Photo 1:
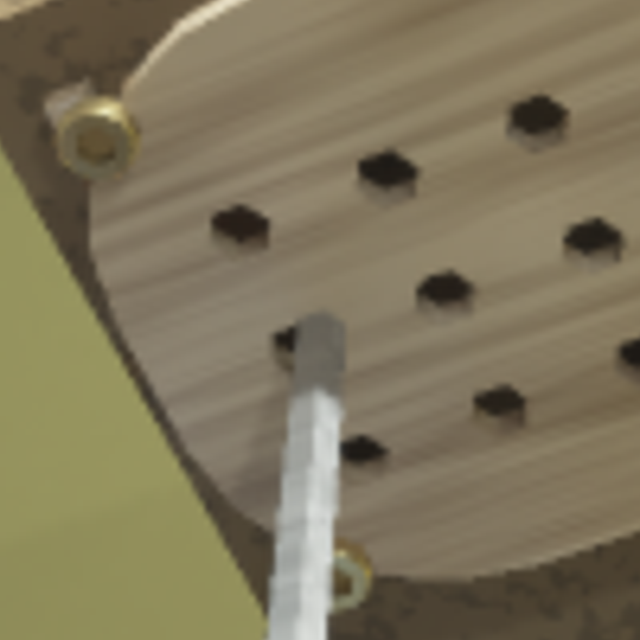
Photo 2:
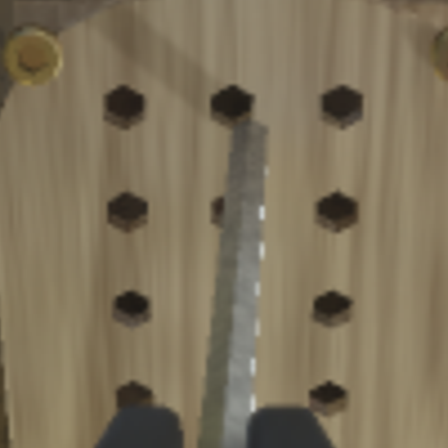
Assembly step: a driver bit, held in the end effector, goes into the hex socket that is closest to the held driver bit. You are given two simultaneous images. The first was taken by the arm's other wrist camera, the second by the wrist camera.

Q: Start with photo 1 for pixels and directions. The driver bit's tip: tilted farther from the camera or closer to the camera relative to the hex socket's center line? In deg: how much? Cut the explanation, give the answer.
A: closer, 2.8 deg

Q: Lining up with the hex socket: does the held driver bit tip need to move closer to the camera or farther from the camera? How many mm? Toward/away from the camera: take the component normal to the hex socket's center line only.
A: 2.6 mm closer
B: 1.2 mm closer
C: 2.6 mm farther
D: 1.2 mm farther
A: C

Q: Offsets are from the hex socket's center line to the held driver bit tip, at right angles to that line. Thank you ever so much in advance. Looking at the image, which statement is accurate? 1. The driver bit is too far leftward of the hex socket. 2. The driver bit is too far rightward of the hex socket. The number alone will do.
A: 2

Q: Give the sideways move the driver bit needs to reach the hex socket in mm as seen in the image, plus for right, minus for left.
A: -1.3 mm

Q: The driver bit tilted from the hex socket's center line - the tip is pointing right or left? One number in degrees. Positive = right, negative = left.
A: +0.4
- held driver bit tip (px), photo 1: (321, 330)
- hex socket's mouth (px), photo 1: (301, 349)
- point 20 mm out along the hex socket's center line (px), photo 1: (285, 535)
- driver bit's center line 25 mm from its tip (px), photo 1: (300, 587)
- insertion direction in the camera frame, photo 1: [-0.01, -0.41, 0.91]
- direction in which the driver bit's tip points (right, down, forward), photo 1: [0.00, -0.45, 0.89]
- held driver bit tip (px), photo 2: (249, 136)
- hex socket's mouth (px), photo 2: (232, 107)
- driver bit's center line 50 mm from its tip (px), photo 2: (226, 412)
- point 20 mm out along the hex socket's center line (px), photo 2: (232, 200)
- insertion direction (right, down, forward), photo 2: [0.03, -0.57, 0.82]
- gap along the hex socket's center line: 1.3 mm
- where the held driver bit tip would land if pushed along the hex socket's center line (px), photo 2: (249, 130)
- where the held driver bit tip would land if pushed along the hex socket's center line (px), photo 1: (322, 320)

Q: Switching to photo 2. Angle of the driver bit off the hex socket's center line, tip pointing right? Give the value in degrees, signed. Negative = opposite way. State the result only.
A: +2.2

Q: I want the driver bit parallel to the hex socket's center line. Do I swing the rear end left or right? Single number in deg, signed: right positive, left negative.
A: +2.2

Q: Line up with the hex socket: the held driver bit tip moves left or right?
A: left
